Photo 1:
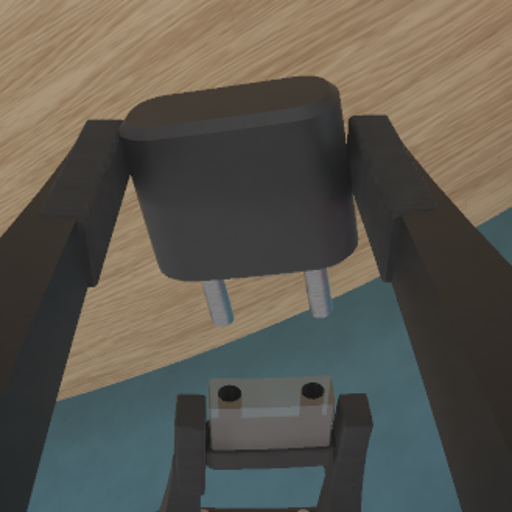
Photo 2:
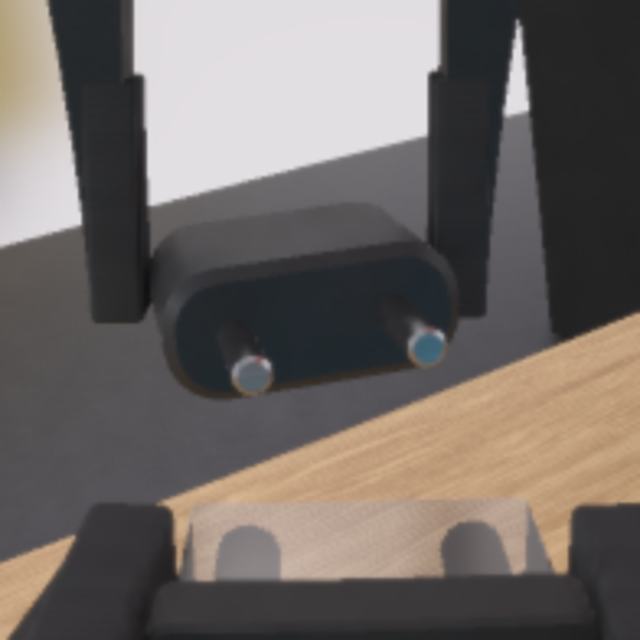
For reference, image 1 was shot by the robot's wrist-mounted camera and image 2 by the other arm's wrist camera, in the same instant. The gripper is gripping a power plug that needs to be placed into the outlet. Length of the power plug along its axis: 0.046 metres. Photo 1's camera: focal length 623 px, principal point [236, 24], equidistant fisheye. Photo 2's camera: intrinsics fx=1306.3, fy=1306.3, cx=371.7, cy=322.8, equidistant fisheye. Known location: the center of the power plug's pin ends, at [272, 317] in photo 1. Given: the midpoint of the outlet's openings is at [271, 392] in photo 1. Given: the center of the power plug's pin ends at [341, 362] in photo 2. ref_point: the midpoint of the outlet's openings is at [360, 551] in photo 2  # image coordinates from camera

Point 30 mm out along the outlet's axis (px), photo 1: [273, 297]
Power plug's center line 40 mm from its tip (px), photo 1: [232, 134]
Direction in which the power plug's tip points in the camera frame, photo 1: [0.19, 0.95, 0.25]
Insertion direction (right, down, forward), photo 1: [0.01, 0.96, 0.27]
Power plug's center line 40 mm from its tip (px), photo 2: [283, 276]
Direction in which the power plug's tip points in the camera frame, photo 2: [0.22, 0.26, -0.94]
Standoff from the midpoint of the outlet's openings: 30.9 mm
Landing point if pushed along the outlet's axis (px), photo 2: [351, 475]
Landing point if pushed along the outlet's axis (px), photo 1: [269, 415]

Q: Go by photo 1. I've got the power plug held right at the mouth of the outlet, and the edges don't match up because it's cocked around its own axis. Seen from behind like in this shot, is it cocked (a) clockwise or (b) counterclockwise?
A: a

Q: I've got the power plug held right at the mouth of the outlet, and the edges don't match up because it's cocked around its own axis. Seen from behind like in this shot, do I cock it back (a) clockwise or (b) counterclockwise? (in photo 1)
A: b

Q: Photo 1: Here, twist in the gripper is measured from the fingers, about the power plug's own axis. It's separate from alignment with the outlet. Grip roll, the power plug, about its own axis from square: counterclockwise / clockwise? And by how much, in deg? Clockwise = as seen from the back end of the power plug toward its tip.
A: Clockwise, 6°

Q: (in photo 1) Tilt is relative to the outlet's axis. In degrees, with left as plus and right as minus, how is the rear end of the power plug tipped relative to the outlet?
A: +10°

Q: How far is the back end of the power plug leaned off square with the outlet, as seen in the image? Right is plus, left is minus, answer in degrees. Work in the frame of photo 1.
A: -10°

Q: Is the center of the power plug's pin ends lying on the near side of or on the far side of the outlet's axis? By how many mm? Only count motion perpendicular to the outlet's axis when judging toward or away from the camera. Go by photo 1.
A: Near side, 7.1 mm

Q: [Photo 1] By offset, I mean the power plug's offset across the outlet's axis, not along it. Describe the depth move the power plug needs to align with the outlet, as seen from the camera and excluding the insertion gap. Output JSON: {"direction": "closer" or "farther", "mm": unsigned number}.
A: {"direction": "farther", "mm": 7.1}
